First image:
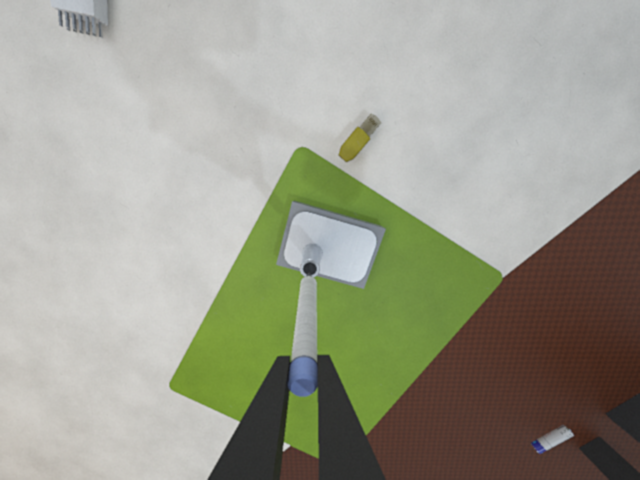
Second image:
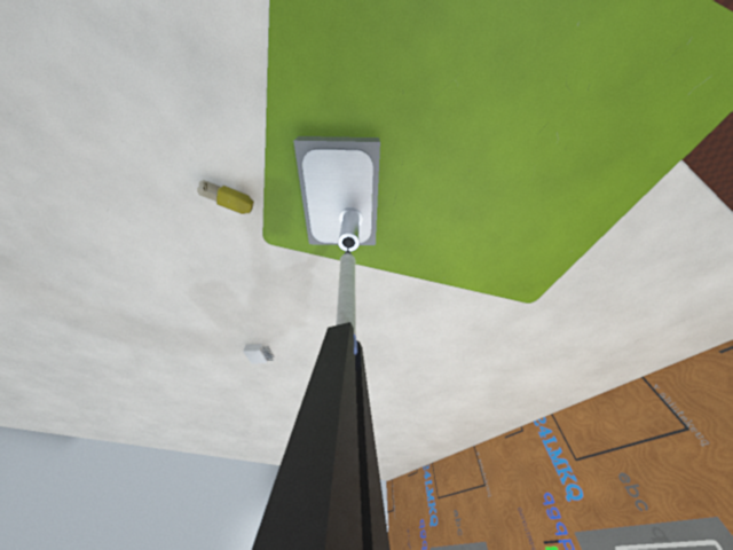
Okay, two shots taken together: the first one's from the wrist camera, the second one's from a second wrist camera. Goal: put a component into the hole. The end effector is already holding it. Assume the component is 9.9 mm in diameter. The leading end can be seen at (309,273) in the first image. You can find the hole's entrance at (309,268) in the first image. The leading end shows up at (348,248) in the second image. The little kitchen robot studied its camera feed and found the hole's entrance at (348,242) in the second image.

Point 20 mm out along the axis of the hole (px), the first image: (308,280)
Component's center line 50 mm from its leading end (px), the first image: (306,317)
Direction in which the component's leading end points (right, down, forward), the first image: [-0.02, -0.30, 0.95]
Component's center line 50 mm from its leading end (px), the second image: (346,296)
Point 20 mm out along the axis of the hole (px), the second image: (346,259)
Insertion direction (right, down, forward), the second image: [0.00, -0.64, 0.77]
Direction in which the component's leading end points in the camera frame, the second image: [-0.04, -0.60, 0.80]
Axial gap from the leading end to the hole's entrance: 0.77 cm
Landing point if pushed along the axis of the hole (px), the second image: (348,242)
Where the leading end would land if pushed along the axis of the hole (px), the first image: (309,268)

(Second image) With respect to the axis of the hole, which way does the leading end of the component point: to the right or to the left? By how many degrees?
Left, 2 degrees

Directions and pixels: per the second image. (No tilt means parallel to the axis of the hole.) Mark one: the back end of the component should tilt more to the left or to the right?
left

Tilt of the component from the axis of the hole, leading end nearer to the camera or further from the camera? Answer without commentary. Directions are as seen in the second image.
Further

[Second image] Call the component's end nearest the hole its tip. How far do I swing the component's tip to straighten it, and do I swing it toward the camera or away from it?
3°, toward the camera

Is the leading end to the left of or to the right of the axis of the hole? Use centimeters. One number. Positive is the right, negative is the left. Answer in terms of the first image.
0.00
